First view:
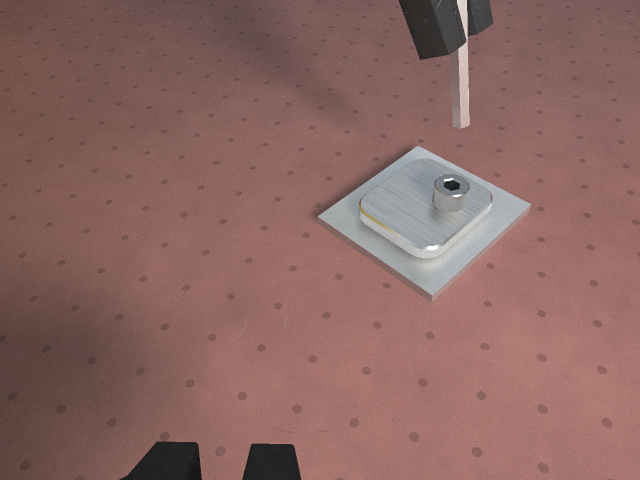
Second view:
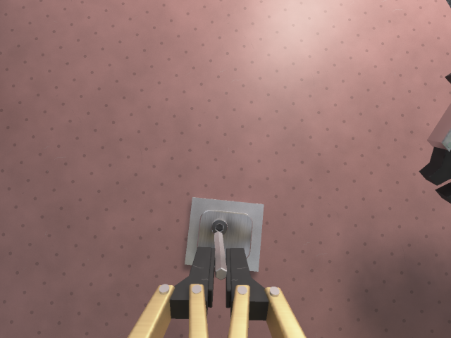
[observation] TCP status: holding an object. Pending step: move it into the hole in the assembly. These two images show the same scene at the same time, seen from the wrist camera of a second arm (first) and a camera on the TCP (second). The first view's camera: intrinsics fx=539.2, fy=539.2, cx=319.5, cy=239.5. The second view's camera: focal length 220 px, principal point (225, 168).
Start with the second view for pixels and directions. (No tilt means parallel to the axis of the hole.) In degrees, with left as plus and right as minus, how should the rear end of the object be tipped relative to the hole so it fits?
+3°
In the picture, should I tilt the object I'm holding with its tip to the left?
No
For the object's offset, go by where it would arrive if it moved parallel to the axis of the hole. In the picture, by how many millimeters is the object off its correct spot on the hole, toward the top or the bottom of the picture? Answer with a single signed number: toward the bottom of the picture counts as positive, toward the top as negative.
+0.9 mm
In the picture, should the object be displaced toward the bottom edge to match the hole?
No
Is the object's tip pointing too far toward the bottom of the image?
No
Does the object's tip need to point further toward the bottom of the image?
Yes
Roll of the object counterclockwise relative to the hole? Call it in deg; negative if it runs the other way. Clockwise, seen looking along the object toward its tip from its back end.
4
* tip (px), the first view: (461, 124)
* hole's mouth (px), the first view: (452, 184)
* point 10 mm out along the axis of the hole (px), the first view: (455, 165)
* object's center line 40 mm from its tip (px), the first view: (457, 20)
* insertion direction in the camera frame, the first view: [0.04, 0.69, 0.73]
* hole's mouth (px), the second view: (219, 227)
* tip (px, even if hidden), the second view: (218, 235)
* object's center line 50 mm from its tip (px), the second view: (220, 269)
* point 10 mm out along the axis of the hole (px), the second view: (219, 229)
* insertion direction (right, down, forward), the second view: [-0.01, 0.10, 1.00]
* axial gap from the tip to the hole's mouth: 29.4 mm
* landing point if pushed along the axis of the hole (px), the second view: (218, 228)
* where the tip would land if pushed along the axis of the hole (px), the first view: (450, 182)
